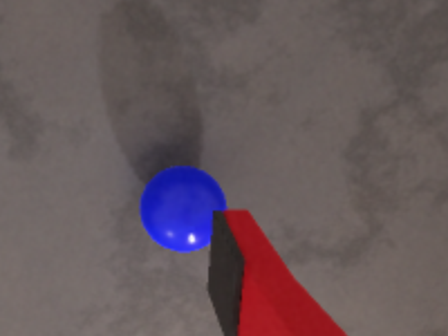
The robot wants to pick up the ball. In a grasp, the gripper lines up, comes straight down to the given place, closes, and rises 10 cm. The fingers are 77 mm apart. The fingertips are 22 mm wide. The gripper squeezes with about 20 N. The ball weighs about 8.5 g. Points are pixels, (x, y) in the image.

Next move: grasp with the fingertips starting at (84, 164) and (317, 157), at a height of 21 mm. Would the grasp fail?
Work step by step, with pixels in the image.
Way in: clear.
The fingers overlap it by 5 mm from their tips.
They only catch its edge, so the first finger pushes it aside.
Answer: Yes.
